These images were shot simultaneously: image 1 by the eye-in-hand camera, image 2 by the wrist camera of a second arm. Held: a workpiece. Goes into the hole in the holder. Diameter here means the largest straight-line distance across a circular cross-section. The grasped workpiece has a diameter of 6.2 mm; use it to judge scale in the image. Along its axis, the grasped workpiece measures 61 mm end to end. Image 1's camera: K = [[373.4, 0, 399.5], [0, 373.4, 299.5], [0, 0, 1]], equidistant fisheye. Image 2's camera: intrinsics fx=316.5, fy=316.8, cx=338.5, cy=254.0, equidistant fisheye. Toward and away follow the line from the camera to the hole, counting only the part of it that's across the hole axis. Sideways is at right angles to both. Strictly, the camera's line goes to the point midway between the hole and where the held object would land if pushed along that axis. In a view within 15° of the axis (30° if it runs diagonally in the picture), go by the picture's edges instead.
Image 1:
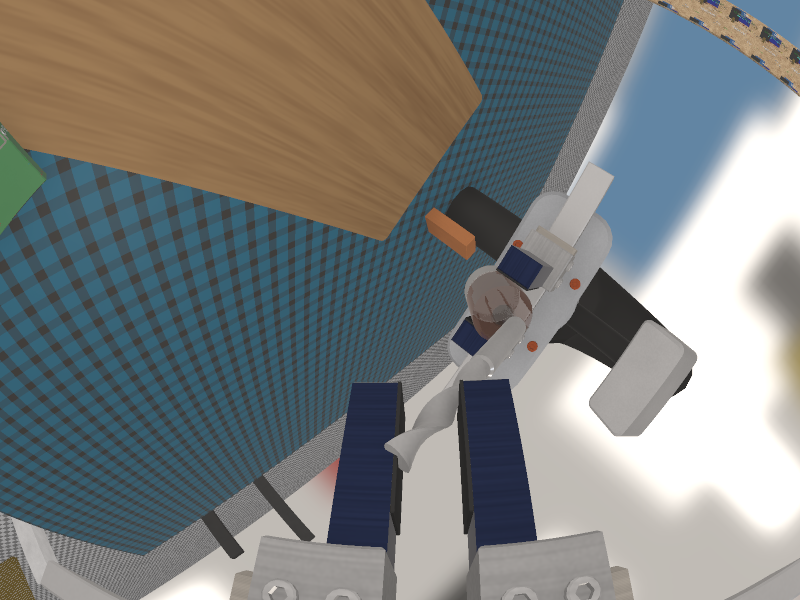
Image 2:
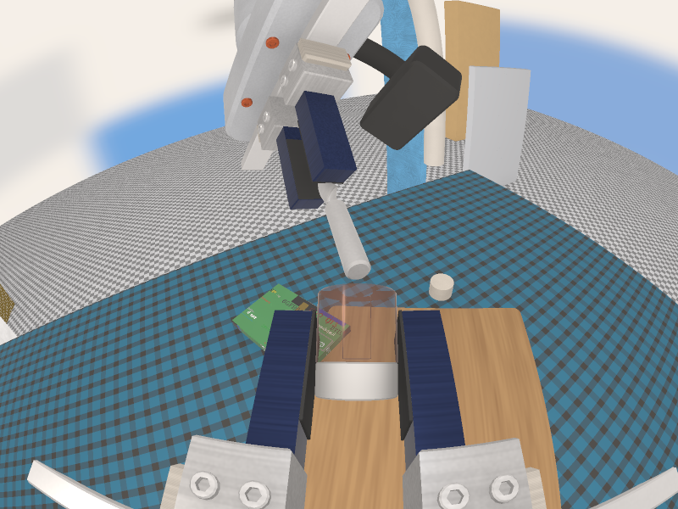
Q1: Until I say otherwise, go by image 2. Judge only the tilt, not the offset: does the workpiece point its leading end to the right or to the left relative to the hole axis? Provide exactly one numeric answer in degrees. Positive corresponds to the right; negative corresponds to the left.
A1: 14.3
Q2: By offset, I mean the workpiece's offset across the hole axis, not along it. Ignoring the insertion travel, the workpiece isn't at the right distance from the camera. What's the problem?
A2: It's too close to the camera.
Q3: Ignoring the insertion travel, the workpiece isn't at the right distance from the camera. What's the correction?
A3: Move it farther from the camera.
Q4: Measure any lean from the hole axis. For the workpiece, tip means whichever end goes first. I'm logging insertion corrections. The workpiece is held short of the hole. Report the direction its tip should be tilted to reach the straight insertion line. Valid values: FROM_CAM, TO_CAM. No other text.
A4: FROM_CAM
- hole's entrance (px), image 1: [503, 315]
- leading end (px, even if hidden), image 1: [516, 325]
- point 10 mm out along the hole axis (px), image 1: [510, 329]
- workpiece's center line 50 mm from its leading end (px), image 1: [431, 422]
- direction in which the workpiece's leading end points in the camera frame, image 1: [0.55, -0.29, 0.78]
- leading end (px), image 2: [358, 271]
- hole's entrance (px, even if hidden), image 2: [357, 293]
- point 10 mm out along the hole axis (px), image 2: [357, 253]
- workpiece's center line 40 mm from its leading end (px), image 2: [327, 186]
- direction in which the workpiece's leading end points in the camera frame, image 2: [0.21, 0.65, -0.73]
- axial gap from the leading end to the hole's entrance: 0.004 m
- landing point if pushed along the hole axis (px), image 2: [358, 289]
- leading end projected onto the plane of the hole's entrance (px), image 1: [513, 320]
